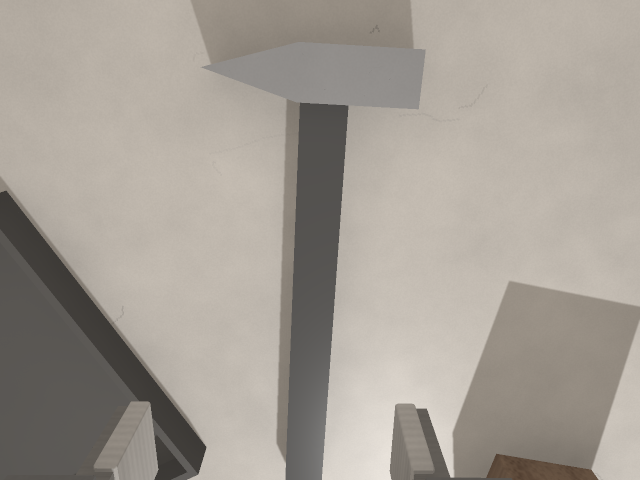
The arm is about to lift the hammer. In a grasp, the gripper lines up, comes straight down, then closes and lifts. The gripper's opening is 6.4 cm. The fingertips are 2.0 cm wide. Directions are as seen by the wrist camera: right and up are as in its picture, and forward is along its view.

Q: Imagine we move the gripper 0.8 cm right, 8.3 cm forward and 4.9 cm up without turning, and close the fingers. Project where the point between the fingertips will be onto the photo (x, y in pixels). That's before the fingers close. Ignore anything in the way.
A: (310, 249)

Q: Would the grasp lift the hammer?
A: Yes

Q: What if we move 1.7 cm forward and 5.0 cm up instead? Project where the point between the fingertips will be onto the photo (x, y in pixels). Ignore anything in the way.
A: (279, 252)

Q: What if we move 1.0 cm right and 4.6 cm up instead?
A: (309, 265)
